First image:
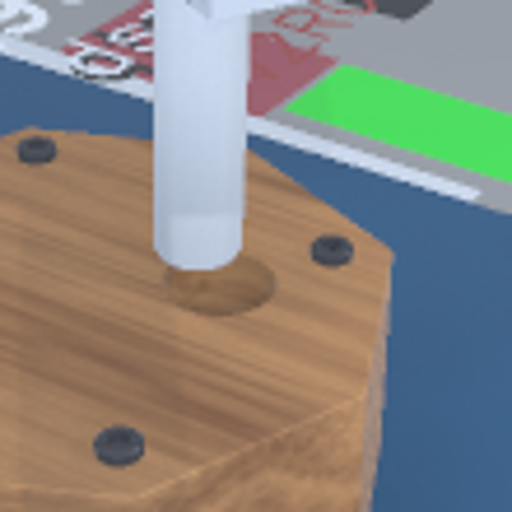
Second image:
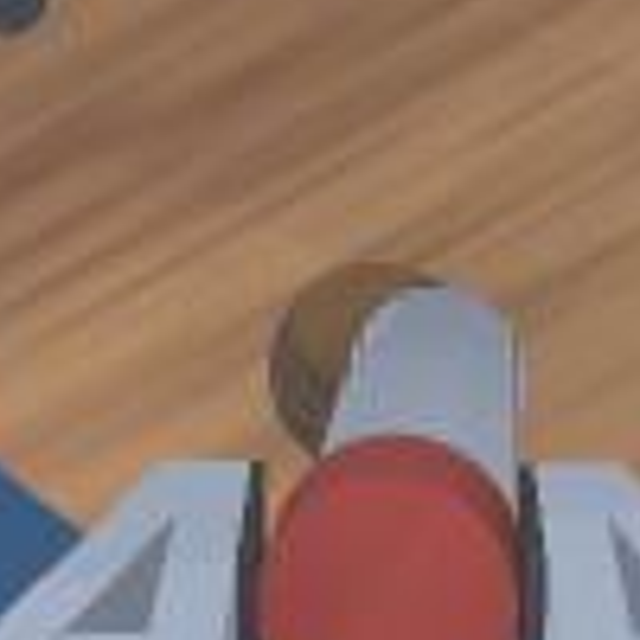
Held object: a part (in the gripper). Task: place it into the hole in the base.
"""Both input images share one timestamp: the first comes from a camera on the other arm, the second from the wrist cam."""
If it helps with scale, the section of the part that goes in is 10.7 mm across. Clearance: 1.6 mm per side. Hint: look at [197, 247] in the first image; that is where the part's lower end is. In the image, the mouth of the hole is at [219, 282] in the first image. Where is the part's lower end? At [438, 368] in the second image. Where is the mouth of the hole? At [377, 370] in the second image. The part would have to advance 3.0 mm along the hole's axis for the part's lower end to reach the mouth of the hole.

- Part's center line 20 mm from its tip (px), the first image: [199, 101]
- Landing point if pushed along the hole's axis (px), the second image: [439, 355]
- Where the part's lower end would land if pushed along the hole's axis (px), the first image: [197, 268]
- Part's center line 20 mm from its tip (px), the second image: [417, 465]
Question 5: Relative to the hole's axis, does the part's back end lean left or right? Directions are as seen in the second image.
Left
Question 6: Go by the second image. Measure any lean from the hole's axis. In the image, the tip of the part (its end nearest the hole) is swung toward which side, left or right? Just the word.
right
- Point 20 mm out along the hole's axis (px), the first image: [220, 135]
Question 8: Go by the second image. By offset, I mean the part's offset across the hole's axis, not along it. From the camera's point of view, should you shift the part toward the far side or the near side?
The far side
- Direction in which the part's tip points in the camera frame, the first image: [-0.05, 0.83, 0.56]
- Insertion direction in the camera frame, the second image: [0.02, 0.00, 1.00]
